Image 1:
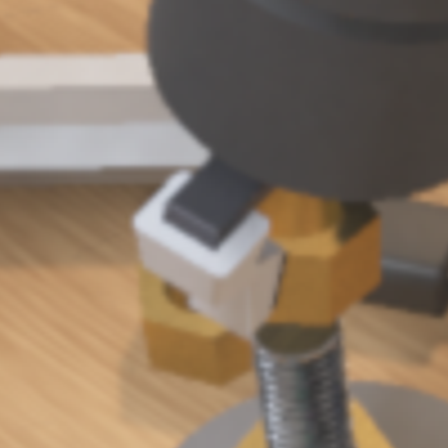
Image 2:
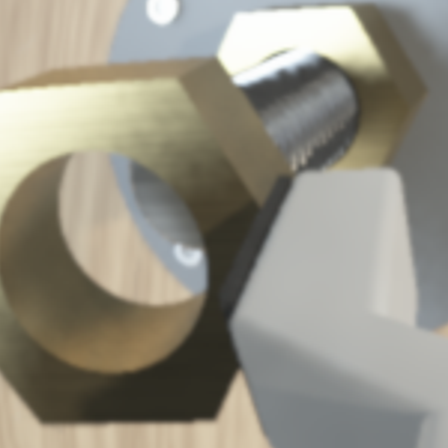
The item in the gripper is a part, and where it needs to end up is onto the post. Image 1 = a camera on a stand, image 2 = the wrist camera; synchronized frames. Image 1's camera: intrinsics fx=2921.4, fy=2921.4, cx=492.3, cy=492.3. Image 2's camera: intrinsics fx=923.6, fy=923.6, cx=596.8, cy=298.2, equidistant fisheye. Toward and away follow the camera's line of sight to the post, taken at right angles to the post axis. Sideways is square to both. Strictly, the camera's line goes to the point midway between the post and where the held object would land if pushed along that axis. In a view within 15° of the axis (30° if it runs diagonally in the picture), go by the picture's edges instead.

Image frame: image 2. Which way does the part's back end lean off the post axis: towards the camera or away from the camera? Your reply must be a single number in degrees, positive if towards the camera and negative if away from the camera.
+9

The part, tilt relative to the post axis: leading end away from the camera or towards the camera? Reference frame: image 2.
Away

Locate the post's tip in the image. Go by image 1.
[295, 325]

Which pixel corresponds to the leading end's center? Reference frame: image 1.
[290, 278]

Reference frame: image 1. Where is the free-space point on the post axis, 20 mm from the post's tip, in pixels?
[287, 256]

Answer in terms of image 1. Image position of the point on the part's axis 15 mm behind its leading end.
[290, 218]

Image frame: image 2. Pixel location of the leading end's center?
[148, 212]

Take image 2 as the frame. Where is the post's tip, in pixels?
[196, 177]

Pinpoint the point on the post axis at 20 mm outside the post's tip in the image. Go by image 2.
[119, 230]

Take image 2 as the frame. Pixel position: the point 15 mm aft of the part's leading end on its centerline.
[103, 258]

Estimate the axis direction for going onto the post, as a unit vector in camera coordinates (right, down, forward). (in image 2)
[0.00, -0.38, 0.93]

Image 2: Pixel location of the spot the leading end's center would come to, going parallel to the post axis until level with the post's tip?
[197, 178]

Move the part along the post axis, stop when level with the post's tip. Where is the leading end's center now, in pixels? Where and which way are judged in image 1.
[296, 325]
